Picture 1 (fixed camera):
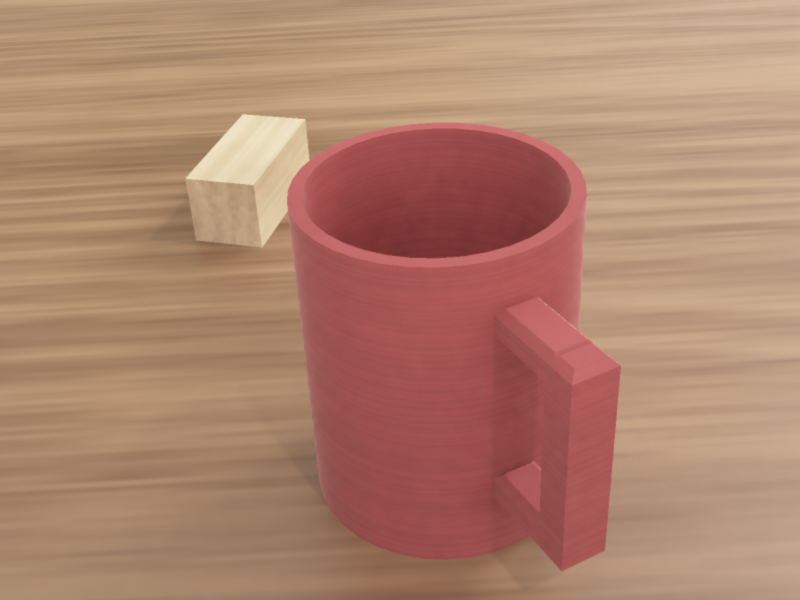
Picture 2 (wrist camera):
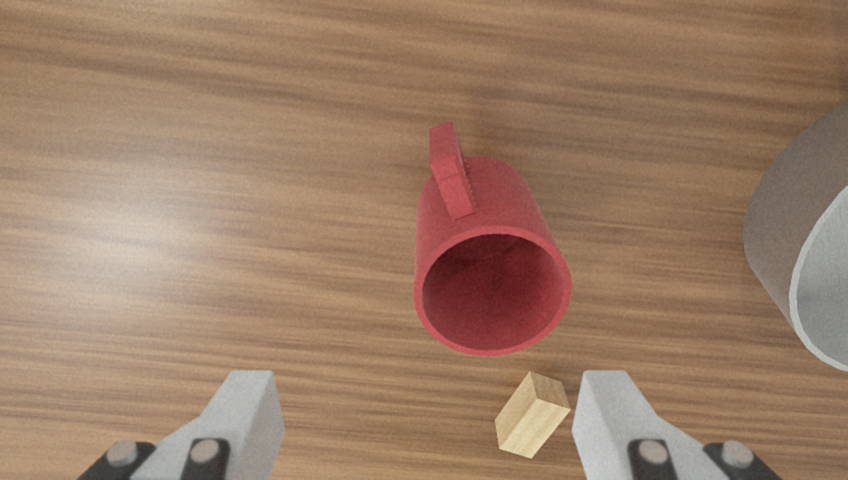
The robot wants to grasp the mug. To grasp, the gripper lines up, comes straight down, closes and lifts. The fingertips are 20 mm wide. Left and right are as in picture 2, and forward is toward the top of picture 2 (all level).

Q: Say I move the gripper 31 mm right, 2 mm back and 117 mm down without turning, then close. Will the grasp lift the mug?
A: Yes

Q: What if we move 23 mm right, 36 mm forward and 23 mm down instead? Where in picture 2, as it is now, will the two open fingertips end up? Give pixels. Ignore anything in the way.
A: (377, 222) and (667, 221)

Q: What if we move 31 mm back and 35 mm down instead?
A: (321, 389) and (534, 389)

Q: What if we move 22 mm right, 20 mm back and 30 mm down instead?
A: (385, 375) and (612, 375)
